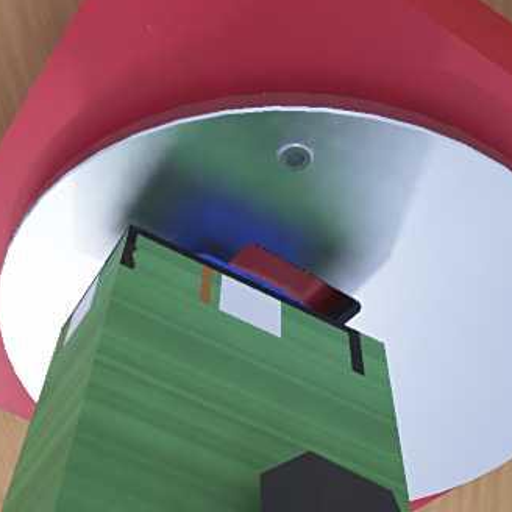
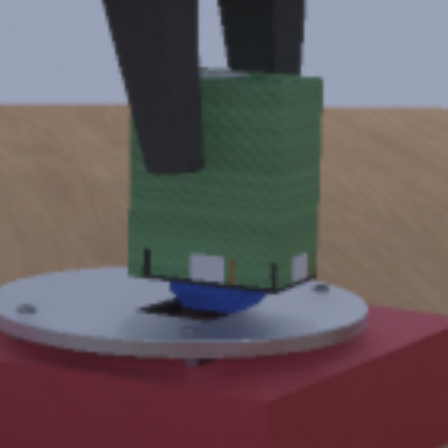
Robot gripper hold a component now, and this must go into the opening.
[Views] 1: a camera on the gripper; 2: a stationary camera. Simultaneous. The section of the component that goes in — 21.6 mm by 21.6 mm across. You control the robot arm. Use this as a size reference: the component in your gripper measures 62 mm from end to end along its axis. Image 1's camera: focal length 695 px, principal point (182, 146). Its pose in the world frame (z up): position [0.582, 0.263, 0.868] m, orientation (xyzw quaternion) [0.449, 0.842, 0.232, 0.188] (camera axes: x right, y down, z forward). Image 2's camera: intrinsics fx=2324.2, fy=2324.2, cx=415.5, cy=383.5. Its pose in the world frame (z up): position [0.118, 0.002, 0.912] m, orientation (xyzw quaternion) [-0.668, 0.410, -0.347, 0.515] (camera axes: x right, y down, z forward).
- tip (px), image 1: (220, 299)
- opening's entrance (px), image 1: (265, 313)
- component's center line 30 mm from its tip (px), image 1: (205, 468)
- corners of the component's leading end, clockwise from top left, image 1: (202, 252), (285, 291), (237, 343), (159, 308)
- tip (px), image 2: (222, 305)
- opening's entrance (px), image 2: (192, 309)
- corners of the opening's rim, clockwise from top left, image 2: (136, 310), (178, 297), (248, 307), (207, 320)
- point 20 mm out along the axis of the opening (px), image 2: (194, 236)
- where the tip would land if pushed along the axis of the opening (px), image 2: (221, 312)
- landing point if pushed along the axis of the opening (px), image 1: (221, 290)
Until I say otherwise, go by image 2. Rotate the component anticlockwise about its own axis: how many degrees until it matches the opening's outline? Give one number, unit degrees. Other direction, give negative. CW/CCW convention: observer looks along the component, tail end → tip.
-4
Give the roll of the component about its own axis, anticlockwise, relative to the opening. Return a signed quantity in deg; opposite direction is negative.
+4
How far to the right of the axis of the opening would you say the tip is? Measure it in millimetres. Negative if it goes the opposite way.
+7.9
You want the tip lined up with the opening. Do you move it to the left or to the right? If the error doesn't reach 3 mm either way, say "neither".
left
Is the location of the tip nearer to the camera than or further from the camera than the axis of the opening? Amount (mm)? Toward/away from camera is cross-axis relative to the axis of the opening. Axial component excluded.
nearer, 4.4 mm
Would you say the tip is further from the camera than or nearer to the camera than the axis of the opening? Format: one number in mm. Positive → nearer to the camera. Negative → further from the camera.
+4.4
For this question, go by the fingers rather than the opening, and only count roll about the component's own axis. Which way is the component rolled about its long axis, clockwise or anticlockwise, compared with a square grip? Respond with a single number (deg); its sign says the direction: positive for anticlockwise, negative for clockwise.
+15
